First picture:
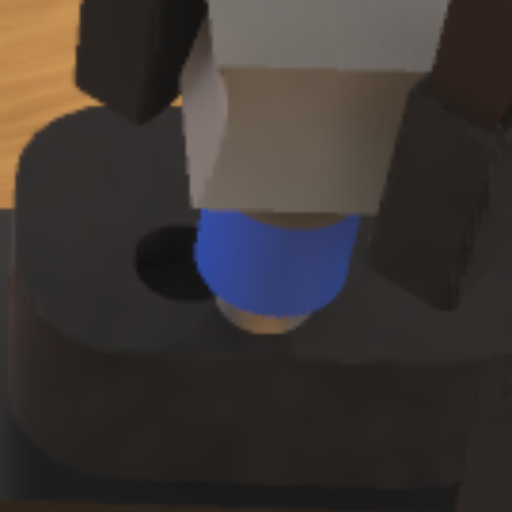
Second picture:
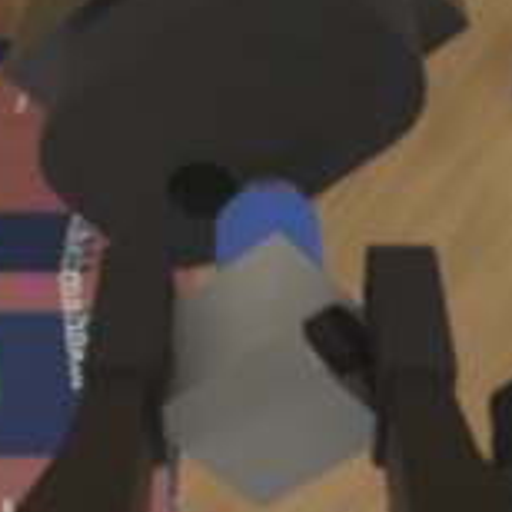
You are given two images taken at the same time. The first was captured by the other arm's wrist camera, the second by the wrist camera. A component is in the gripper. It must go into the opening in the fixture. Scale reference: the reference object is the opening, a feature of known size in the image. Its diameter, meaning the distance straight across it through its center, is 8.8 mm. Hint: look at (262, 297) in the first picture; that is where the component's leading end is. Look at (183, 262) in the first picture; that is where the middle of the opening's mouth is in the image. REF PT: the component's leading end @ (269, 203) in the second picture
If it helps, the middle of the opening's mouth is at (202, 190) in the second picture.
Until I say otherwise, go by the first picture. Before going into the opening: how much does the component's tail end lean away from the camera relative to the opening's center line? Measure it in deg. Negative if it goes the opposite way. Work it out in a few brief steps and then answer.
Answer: If it were straight, the component would be seen about 41° from end-on
It's seen about 41° from end-on
Its tail end leans 41 - 41 = 0°
Final answer: 0
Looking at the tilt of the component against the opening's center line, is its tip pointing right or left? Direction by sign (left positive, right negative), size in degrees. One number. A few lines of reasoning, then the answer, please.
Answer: Tip at (262, 297)
30 mm back along its center line: (316, 37)
If it were straight, that would be at (316, 37)
The difference has a component of 0.0 px left
At about 13.87 px/mm, that's 0.0 / 13.87 = 0.0 mm
Its tail end leans asin(0.0 / 30) = 0° that way
Final answer: 0
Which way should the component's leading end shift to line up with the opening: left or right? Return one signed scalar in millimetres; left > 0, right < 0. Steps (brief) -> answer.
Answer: Tip at (262, 297), opening at (183, 262)
Gap along the axis ≈ 2.3 mm
Pushed straight in, it lands at (258, 314)
Its miss has a component of 83.2 px right
Scale that way ≈ 11.8 px/mm
Offset = 83.2 / 11.8 = 7.1 mm
Final answer: 7.1
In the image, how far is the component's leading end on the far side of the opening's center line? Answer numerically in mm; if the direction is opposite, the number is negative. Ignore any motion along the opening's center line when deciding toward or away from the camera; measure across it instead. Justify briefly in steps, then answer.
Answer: The first picture: tip at (262, 297), opening at (183, 262)
The second picture: tip at (269, 203), opening at (202, 190)
Let g be the gap along the axis, d the offset away from the first picture's camera, and s the offset to the right in the first picture
s ≈ 7.1 mm
In the first picture it looks -1.8 mm out along the axis: 0.66 g + 0.75 d - 0.02 s = -1.8
In the second picture it looks 1.0 mm out along the axis: 0.6 g - 0.66 d - 0.44 s = 1.0
Solving: g = 2.3 mm, d = -4.2 mm
Final answer: -4.2
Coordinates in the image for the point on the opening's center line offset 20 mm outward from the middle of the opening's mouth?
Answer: (209, 100)
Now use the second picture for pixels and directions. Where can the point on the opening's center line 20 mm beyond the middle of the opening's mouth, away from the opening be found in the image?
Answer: (194, 301)
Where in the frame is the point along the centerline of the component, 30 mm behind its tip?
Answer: (269, 387)
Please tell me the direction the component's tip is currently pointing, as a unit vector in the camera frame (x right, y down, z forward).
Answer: [0.00, -0.53, 0.85]
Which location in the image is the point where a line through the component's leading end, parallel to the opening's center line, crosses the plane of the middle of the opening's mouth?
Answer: (269, 192)
